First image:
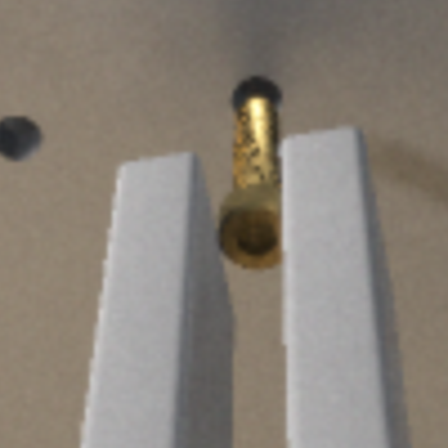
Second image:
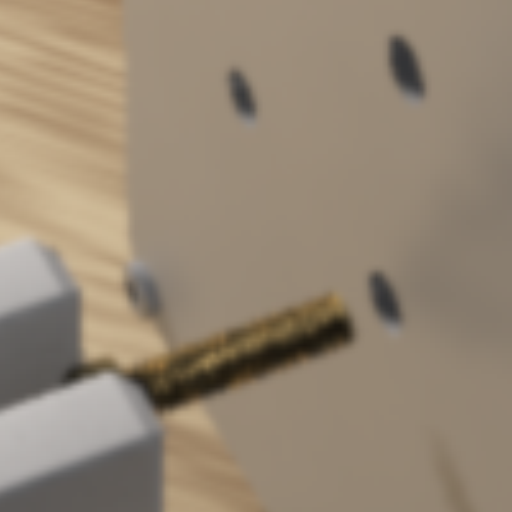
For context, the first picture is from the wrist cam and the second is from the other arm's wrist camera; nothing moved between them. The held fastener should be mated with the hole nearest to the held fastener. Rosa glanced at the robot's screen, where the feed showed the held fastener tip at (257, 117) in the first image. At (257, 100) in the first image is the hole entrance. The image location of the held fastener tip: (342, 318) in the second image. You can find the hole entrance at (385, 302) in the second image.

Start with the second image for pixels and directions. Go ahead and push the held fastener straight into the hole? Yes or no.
Yes. It's lined up and straight, so push it straight in.
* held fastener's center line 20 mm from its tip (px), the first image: (257, 215)
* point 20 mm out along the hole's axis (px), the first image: (257, 193)
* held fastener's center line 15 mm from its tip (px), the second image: (181, 377)
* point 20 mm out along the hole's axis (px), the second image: (172, 381)
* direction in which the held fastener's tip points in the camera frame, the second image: [0.89, -0.31, 0.33]
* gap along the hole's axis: 4.1 mm
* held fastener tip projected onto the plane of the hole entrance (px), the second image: (385, 302)
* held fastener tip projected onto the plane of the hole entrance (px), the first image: (257, 100)
